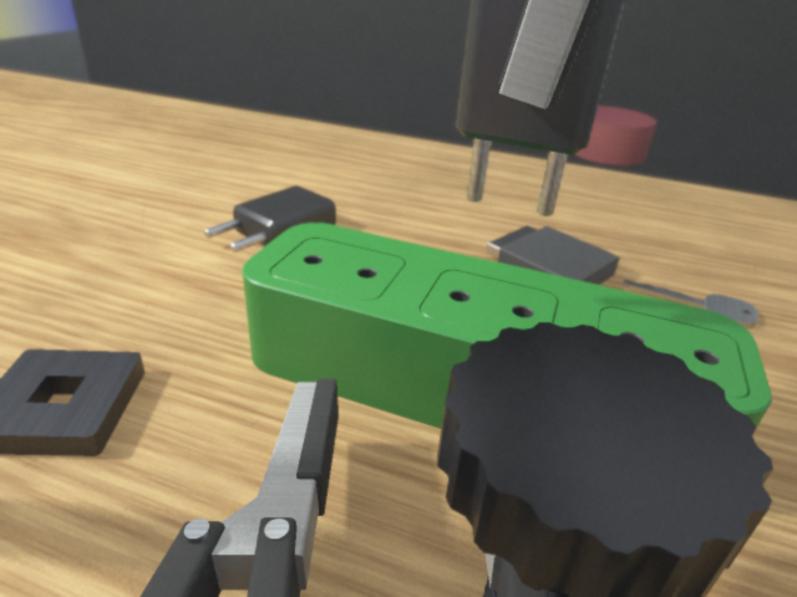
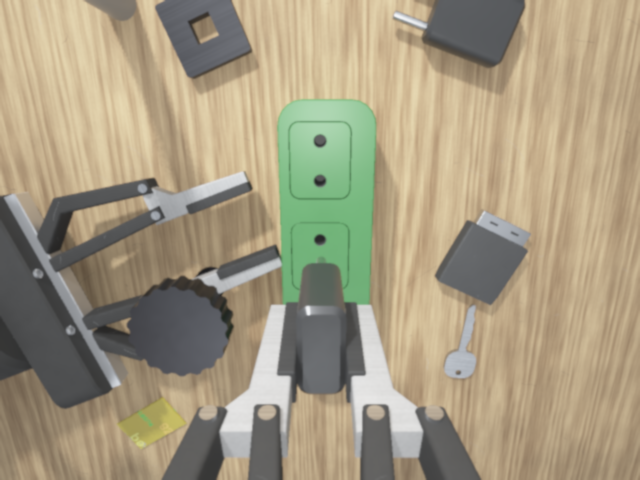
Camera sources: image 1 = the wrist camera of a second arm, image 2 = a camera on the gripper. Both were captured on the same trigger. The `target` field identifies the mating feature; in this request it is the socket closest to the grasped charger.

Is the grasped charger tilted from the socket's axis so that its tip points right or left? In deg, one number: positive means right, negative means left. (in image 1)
0

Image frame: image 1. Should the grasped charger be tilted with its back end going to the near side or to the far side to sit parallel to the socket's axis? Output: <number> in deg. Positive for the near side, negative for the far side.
0

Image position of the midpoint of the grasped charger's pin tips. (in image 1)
(508, 206)

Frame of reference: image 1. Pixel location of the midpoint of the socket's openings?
(490, 303)

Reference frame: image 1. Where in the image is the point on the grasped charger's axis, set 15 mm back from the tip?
(519, 151)

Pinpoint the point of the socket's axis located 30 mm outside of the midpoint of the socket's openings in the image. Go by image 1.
(507, 209)

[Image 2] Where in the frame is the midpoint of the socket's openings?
(320, 257)

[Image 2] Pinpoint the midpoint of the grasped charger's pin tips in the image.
(321, 280)

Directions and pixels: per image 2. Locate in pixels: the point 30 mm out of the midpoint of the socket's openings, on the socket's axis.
(320, 280)

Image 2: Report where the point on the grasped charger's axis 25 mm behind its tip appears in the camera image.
(321, 306)

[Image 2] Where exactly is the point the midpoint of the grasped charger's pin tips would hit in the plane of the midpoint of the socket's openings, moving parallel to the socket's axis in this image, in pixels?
(321, 257)

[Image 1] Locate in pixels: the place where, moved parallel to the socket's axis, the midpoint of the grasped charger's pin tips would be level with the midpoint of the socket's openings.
(491, 302)
